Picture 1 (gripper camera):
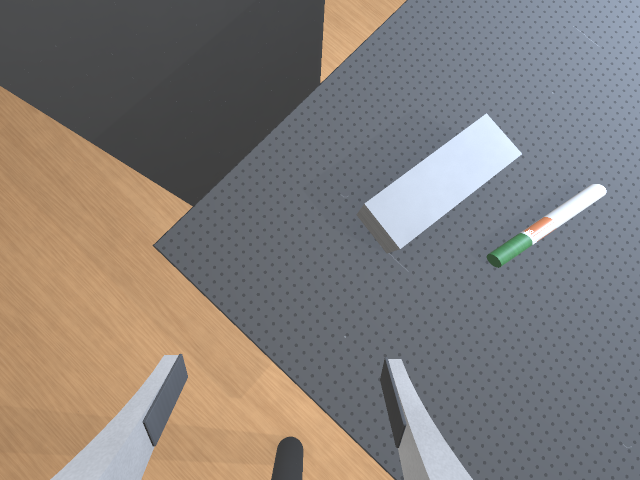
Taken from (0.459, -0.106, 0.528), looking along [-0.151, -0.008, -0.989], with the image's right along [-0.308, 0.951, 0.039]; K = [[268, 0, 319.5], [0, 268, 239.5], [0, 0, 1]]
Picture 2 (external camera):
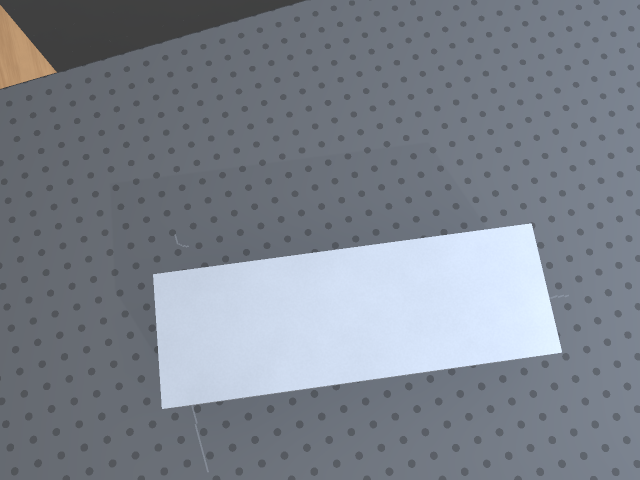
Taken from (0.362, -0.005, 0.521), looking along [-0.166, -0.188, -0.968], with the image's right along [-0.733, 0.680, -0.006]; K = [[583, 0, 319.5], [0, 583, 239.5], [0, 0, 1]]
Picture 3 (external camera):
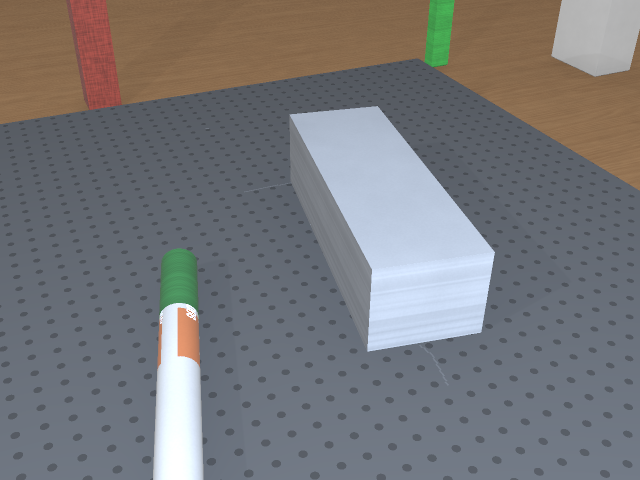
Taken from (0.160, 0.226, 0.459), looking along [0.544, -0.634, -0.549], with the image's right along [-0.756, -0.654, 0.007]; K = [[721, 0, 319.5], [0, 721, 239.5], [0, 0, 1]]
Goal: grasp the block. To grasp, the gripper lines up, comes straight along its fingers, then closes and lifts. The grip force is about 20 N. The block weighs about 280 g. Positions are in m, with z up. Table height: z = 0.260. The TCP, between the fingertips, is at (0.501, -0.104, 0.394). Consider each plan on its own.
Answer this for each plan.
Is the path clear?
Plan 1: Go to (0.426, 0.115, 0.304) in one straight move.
Yes
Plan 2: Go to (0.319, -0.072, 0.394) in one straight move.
Yes
